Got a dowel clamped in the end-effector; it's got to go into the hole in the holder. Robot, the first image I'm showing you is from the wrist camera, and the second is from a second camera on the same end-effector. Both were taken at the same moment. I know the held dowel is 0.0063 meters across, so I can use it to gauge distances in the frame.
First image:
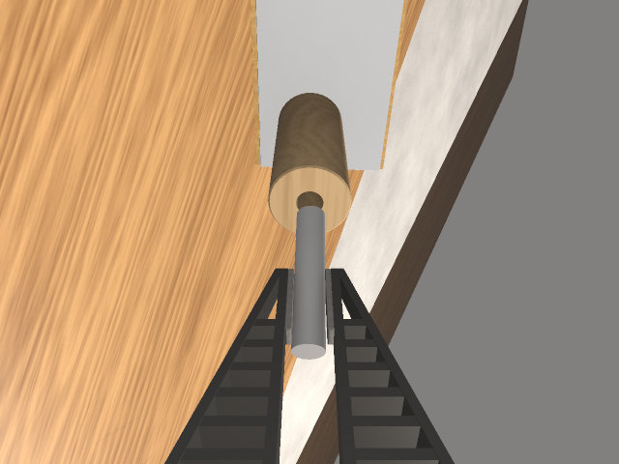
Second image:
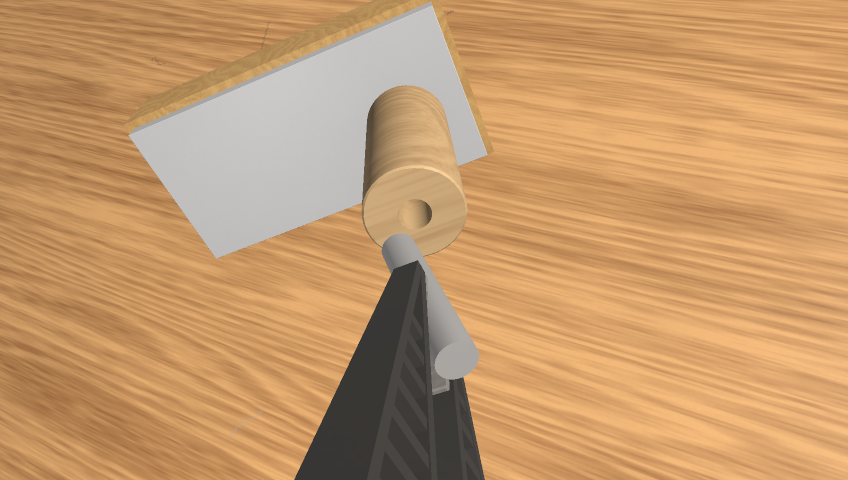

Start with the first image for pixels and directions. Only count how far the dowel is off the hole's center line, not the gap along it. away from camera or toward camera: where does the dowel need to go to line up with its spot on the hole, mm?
away from camera, 4 mm
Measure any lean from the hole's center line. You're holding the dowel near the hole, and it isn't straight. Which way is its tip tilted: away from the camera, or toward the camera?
toward
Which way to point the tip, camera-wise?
Away from the camera.
